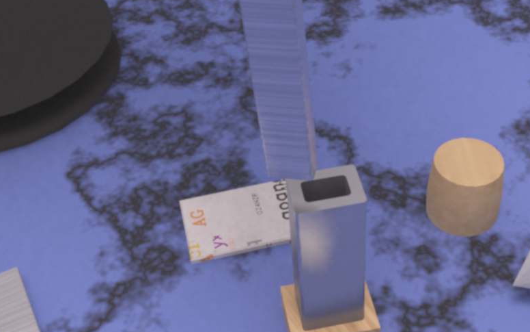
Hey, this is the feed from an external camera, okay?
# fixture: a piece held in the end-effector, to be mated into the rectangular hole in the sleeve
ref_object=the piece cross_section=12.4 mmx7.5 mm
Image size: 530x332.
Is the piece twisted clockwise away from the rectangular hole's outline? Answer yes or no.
Yes
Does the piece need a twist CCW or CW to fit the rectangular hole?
It needs a 23.7° twist CCW.
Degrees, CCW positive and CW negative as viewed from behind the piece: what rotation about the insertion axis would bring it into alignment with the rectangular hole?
23.7°
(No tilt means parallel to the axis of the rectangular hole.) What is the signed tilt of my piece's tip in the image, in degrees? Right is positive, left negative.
2.5°
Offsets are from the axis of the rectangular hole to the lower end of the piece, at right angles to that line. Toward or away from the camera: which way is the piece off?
Toward the camera
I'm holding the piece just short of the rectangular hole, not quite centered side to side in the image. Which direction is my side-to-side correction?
Rightward.
